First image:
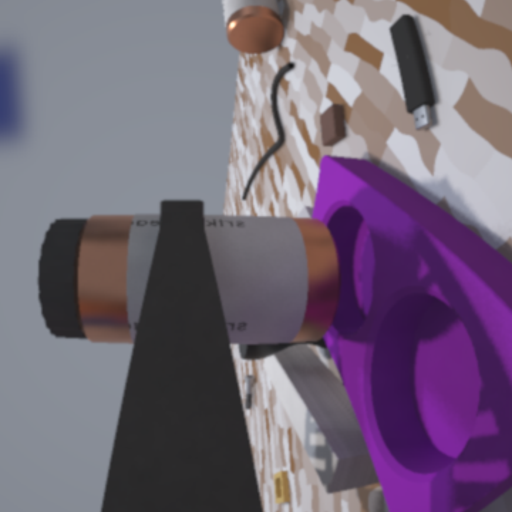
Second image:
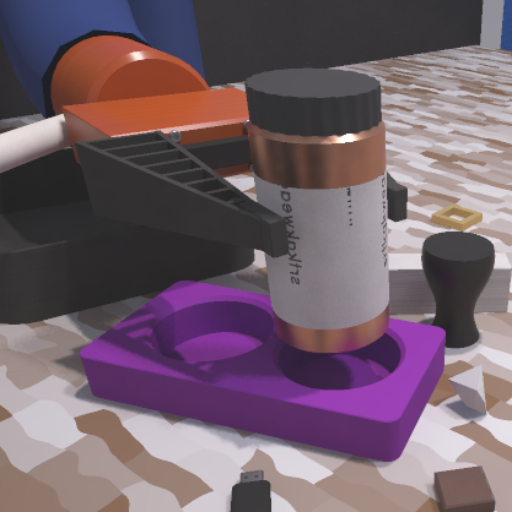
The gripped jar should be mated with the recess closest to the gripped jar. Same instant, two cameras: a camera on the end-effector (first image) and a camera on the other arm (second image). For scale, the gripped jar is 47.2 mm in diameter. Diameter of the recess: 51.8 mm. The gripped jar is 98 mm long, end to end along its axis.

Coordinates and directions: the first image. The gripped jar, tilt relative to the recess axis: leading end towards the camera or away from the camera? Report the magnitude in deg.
1 degree away
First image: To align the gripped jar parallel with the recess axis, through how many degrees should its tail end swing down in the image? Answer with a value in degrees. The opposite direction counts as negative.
0
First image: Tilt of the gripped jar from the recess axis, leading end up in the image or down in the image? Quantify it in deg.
0 degrees
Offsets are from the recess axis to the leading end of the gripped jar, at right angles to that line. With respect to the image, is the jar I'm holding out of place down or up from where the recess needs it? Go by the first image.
down
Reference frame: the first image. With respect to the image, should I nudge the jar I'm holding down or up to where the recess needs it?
up
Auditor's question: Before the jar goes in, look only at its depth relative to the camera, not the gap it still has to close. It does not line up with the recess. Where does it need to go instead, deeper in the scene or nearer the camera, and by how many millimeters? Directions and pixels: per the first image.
Deeper in the scene, 1.8 mm
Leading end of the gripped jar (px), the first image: (316,279)
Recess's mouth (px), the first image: (339,270)
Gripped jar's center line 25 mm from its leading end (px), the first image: (254,279)
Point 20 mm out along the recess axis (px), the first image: (293,270)
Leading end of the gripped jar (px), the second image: (333,325)
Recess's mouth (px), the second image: (340,350)
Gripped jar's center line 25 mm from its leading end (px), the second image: (329,272)
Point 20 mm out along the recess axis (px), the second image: (338,310)
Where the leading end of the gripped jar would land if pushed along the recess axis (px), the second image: (334,346)
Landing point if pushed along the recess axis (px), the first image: (341,279)
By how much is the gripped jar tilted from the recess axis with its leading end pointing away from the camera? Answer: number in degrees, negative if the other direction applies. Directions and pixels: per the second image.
1
